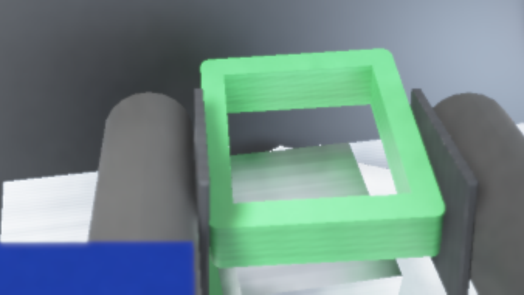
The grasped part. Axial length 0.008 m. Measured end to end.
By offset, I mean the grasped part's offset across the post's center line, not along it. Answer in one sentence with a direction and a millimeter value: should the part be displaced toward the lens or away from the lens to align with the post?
It should be displaced 3.0 mm toward the lens.
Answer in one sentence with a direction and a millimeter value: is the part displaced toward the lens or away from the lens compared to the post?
It is displaced 3.0 mm away from the lens.
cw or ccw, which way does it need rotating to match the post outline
ccw
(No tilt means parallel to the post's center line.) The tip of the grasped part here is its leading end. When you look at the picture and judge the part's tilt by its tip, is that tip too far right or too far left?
The tip is too far right.
